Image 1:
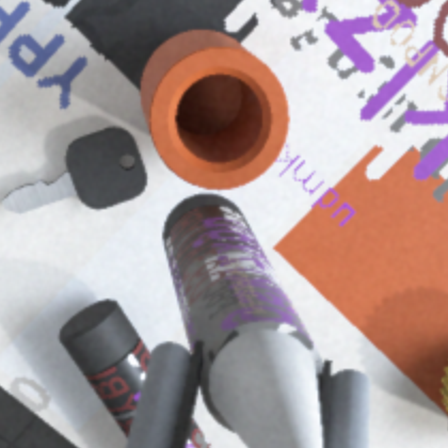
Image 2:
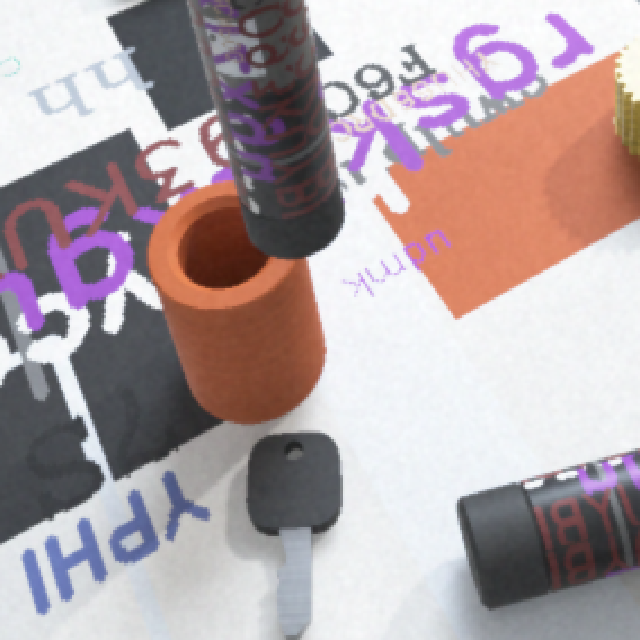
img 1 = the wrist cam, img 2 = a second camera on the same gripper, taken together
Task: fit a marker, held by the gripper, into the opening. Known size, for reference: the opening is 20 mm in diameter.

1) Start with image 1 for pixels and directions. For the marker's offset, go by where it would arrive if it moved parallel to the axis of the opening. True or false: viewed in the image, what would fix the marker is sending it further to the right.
True
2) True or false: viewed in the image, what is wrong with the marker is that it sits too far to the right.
False
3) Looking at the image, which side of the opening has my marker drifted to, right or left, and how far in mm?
Left, 6 mm
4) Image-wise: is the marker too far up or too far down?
Too far down
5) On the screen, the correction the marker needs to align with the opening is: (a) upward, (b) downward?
(a) upward
